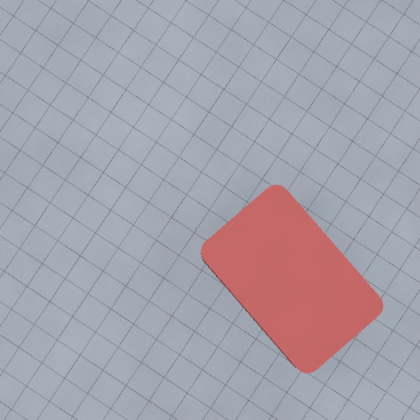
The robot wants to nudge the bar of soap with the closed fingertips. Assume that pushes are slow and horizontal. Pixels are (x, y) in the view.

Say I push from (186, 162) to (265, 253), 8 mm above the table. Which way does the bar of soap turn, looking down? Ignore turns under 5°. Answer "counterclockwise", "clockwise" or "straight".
straight
